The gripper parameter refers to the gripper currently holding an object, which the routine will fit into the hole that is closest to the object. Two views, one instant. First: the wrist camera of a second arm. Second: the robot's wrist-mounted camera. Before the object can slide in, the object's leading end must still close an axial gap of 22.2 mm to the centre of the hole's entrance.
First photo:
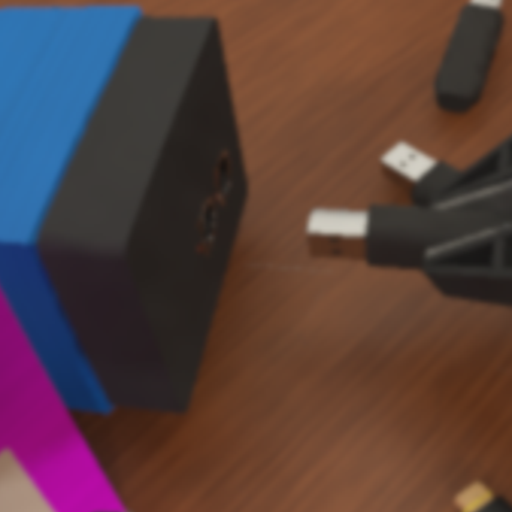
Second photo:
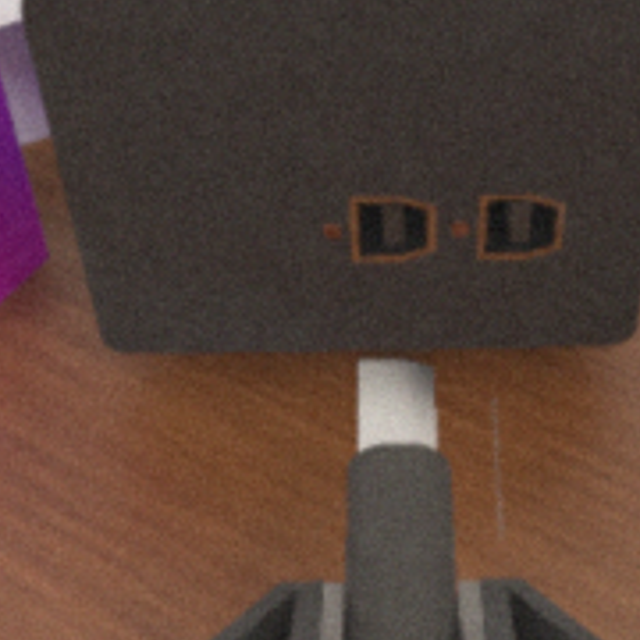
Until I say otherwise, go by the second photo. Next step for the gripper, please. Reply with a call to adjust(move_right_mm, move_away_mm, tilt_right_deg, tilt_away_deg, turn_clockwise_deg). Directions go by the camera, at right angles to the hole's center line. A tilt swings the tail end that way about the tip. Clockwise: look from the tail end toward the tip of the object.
adjust(-0.1, 0.0, 0, 0, 0)
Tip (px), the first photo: [310, 230]
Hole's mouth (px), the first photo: [207, 223]
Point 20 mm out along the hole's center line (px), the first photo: [300, 230]
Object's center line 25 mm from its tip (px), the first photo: [431, 239]
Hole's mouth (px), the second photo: [393, 229]
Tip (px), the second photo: [396, 383]
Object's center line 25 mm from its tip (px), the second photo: [401, 602]
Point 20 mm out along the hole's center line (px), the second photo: [395, 366]
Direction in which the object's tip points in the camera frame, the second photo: [-0.01, -0.72, 0.70]
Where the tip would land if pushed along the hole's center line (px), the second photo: [394, 229]
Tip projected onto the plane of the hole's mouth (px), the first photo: [208, 223]

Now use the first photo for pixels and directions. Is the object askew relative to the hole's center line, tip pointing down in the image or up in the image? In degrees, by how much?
0°
